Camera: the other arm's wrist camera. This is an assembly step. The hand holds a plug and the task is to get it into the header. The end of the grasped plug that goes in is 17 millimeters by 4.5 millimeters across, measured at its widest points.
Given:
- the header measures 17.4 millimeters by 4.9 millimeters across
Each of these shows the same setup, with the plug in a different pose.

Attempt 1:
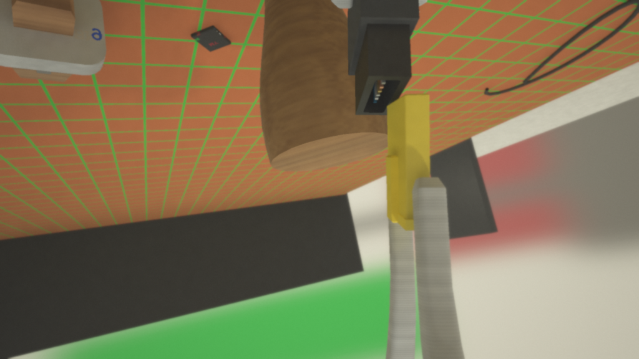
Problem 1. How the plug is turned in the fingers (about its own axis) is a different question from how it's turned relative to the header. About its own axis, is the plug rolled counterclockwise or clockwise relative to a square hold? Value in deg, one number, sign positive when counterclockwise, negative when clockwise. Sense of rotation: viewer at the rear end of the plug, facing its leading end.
0
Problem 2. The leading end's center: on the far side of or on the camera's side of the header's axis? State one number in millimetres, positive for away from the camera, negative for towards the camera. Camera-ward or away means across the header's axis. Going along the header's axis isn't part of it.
-3.9
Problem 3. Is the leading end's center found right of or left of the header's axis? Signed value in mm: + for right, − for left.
5.2
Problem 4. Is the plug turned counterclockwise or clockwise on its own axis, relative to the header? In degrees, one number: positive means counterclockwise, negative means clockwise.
1
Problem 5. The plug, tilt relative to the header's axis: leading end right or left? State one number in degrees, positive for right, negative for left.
1

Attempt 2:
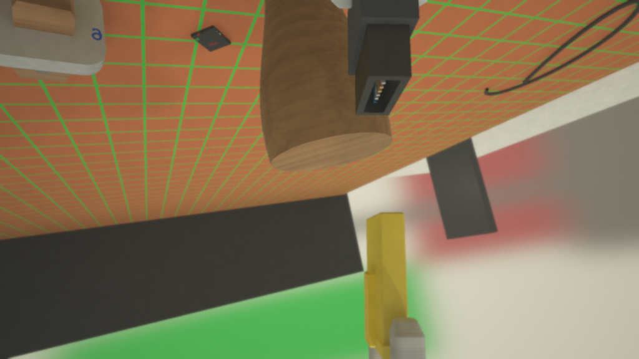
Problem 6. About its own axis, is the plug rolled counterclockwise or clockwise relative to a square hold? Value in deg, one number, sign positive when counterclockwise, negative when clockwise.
0
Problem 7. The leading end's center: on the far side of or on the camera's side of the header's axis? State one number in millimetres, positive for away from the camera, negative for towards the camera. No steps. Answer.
0.0
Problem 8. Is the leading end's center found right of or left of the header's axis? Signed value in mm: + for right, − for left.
0.0
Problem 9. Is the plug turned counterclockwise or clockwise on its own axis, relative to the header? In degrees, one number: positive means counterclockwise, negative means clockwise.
0
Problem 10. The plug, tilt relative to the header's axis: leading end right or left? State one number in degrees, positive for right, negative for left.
0

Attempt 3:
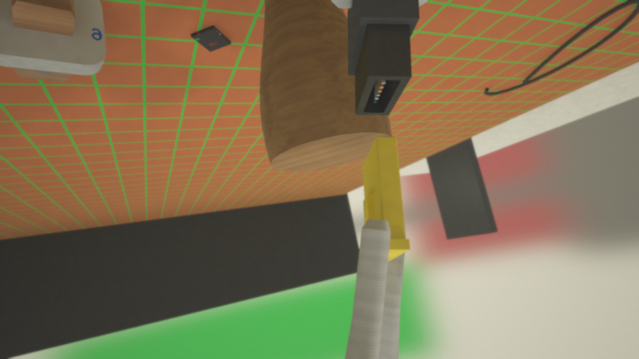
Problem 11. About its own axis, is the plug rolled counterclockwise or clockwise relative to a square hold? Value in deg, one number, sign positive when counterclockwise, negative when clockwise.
-24
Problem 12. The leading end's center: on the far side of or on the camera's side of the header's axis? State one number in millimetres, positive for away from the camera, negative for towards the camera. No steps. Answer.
9.9
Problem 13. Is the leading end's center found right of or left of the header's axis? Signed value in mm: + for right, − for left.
-0.8
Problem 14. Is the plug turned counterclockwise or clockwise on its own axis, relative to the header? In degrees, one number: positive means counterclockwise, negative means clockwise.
-2
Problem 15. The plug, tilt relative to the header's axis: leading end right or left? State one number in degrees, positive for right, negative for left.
-3

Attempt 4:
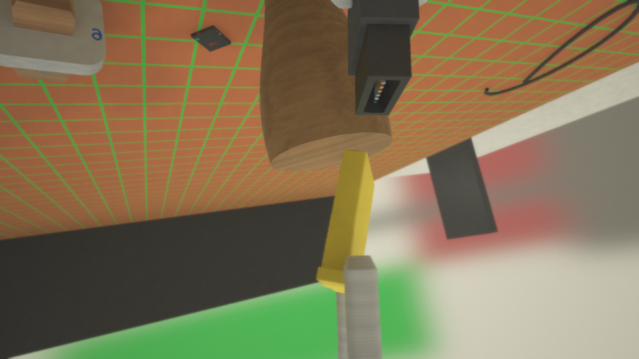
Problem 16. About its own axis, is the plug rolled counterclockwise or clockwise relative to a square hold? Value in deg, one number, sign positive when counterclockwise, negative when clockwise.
16
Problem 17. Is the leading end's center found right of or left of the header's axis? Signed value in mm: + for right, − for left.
-4.3
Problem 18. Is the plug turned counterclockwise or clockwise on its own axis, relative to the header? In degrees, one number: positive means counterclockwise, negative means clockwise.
15
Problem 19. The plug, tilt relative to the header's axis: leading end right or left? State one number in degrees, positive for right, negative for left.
9

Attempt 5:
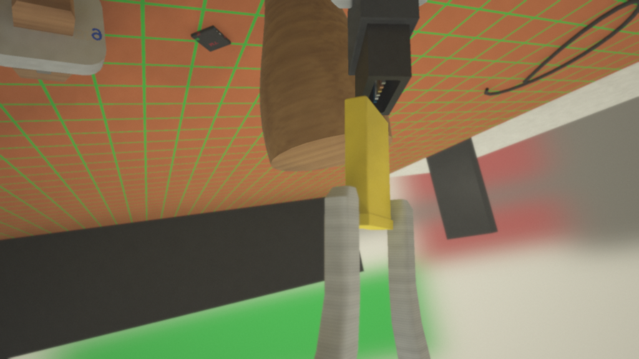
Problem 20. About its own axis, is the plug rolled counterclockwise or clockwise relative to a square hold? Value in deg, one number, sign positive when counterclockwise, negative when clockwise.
-13
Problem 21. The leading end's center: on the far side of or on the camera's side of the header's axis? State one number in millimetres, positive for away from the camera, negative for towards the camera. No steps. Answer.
-1.0
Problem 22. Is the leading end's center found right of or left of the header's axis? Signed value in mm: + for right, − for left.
-2.6
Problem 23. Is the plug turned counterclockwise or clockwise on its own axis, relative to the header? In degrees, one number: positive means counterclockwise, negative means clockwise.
25
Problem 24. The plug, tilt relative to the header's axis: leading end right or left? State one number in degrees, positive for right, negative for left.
0
